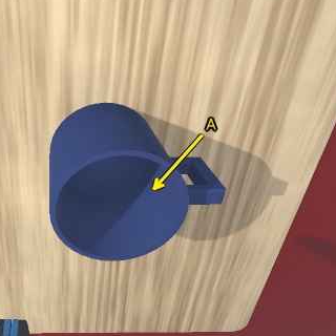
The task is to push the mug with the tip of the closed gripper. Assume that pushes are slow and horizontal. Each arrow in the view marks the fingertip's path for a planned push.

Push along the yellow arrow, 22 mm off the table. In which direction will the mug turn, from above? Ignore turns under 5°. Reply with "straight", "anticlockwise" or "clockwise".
clockwise
